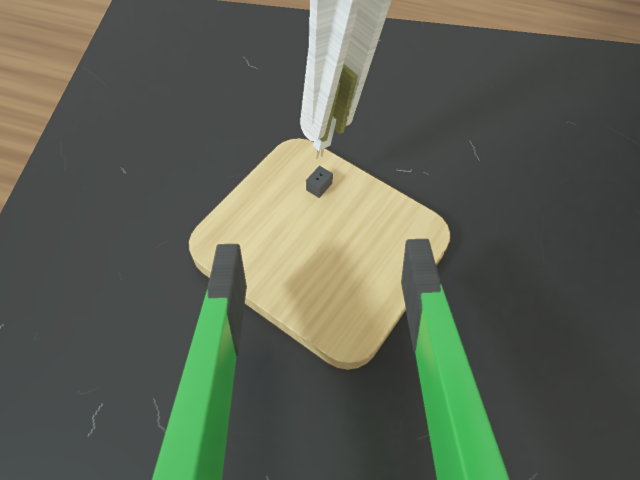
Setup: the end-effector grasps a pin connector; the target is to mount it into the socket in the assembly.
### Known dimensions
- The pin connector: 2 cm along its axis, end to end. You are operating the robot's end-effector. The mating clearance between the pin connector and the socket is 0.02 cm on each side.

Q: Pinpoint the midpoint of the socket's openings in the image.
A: [319, 176]
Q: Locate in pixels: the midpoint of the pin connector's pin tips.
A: [319, 157]
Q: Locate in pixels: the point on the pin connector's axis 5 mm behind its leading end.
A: [321, 148]
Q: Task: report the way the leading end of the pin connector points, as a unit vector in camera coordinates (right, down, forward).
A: [-0.16, 0.58, 0.80]
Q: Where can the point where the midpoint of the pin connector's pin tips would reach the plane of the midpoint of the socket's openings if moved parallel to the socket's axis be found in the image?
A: [318, 171]
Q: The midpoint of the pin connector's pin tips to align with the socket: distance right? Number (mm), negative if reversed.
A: +0.4
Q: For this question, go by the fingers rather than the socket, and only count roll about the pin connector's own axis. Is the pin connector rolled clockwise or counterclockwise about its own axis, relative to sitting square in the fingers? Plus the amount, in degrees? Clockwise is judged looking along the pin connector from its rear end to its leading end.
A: Unclear from this view: somewhere between 7 degrees clockwise and 28 degrees counterclockwise. I'd look again from closer, or from another side.
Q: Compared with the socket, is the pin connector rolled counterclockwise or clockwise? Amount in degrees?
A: Unclear from this view: somewhere between 32 degrees clockwise and 3 degrees counterclockwise. I'd look again from closer, or from another side.
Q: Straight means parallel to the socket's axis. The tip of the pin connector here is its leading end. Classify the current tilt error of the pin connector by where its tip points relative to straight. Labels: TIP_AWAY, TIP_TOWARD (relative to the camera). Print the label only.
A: TIP_TOWARD
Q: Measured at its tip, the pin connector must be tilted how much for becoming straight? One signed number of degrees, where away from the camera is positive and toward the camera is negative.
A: +6°
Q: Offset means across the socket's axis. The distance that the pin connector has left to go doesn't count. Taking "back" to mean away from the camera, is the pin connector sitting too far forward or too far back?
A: too far back
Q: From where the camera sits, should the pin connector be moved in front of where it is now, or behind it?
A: in front
